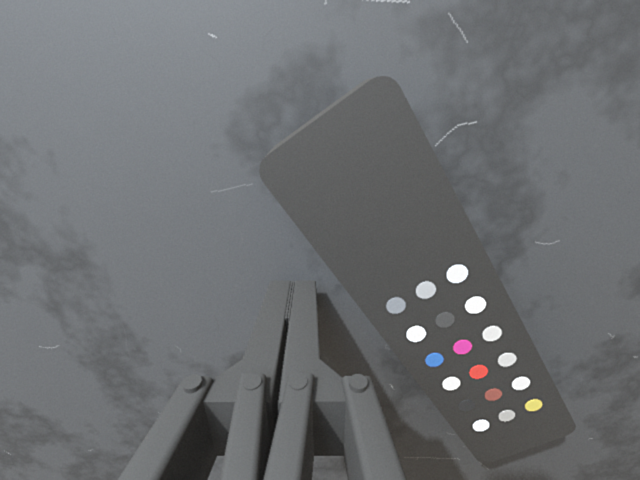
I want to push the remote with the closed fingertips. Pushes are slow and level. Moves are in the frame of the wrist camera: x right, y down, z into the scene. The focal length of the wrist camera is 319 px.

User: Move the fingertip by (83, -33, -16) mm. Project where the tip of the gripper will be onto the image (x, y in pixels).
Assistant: (517, 220)

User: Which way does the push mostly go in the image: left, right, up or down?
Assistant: right

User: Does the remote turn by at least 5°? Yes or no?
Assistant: Yes
